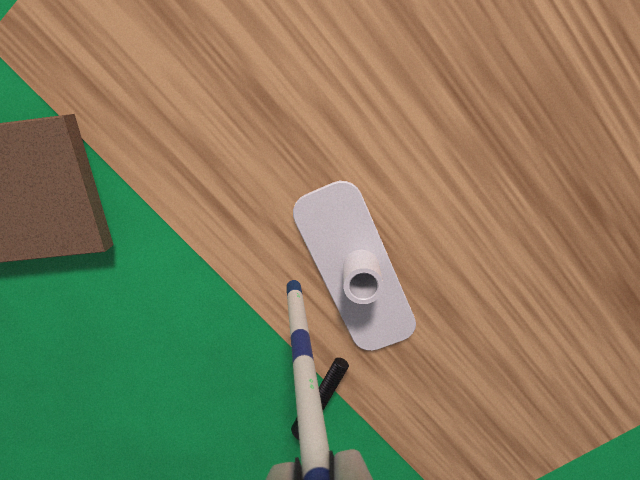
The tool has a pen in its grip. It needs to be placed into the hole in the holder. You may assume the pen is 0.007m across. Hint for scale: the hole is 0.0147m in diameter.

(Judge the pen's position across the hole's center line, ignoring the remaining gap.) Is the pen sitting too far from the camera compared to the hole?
No
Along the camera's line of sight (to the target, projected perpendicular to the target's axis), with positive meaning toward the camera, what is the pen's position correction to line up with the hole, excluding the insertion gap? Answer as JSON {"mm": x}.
{"mm": -9}
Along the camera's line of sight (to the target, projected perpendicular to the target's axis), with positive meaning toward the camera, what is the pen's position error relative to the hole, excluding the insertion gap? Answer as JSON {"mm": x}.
{"mm": 9}
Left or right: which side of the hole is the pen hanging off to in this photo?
left
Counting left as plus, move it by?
-35 mm
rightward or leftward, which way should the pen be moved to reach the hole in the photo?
rightward
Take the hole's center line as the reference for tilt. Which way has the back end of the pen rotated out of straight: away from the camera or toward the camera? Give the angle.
Toward the camera, 6°
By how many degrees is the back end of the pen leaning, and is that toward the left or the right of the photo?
8°, toward the right.
